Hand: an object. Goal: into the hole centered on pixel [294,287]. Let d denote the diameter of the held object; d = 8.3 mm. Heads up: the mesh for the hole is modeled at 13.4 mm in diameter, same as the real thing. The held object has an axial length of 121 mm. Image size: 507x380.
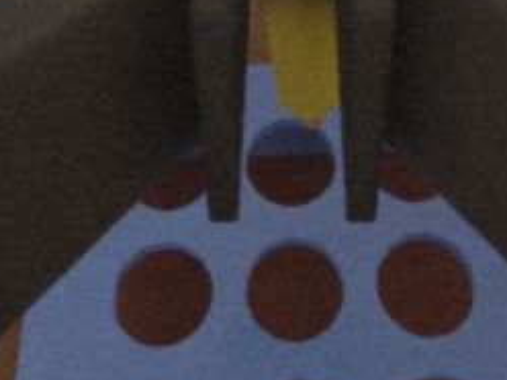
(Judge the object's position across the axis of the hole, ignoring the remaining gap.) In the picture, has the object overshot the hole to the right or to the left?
It has overshot to the right.
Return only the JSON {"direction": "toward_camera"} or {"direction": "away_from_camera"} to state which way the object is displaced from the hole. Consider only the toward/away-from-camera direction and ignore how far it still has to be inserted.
{"direction": "away_from_camera"}
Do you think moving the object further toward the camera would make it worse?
No
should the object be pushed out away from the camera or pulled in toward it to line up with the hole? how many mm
pulled in toward the camera, 12.5 mm
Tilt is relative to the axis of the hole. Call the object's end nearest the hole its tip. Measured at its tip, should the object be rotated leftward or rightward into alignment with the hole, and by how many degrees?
Leftward, 4°
